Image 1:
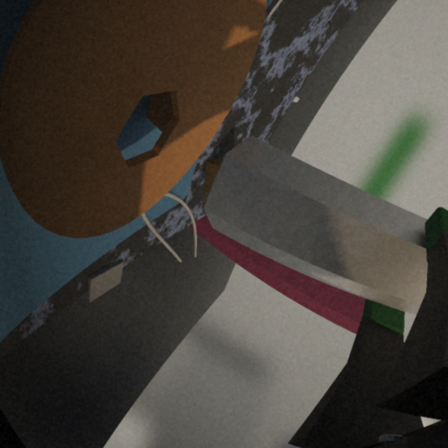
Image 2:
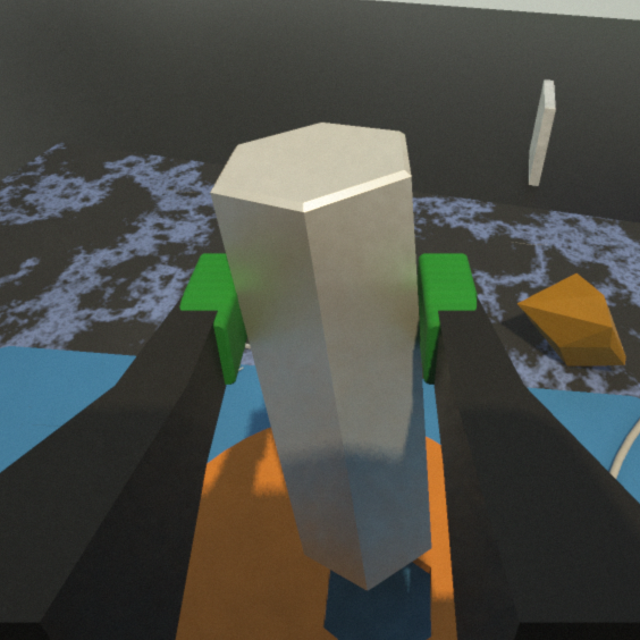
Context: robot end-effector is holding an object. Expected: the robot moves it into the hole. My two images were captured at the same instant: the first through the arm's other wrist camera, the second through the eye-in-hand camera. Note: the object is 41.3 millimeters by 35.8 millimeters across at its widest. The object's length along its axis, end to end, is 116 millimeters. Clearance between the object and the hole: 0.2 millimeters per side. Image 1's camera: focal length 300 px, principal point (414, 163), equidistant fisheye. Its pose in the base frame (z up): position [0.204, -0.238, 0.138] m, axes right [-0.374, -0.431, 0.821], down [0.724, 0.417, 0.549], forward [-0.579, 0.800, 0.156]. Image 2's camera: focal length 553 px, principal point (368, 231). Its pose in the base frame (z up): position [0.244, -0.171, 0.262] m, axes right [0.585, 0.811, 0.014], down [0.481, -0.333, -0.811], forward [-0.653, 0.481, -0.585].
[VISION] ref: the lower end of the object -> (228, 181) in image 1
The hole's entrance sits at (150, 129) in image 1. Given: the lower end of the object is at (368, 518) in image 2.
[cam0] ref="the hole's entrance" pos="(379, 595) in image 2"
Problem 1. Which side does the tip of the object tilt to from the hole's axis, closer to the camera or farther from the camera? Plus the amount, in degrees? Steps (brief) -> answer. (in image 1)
If it were straight, the object would be seen about 71° from end-on
It's seen about 72° from end-on
Its back end leans 72 - 71 = 1° farther from the camera, so its tip points closer to the camera
Answer: Closer, 1°
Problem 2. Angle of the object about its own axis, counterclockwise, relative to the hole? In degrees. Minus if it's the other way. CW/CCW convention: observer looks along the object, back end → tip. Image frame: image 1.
+4
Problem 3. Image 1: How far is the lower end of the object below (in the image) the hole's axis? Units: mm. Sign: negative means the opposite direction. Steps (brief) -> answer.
Tip at (228, 181), hole at (150, 129)
Gap along the axis ≈ 47.6 mm
Pushed straight in, it lands at (156, 119)
Its miss has a component of 10.7 px up in the image
Scale that way ≈ 2.21 px/mm
Offset = 10.7 / 2.21 = 4.8 mm
Answer: -4.8
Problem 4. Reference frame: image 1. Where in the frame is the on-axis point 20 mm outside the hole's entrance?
(177, 153)
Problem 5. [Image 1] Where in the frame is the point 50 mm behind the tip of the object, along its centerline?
(338, 235)
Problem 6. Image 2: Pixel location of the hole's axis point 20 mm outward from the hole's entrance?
(380, 569)
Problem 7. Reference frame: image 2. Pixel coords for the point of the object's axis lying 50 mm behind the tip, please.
(350, 399)
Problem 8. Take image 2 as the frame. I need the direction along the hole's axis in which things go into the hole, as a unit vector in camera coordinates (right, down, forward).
[-0.01, 0.81, 0.59]
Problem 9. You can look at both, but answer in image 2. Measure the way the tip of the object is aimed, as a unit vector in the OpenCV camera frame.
[0.09, 0.86, 0.50]
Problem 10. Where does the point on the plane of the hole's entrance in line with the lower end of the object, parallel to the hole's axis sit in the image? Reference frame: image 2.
(366, 588)
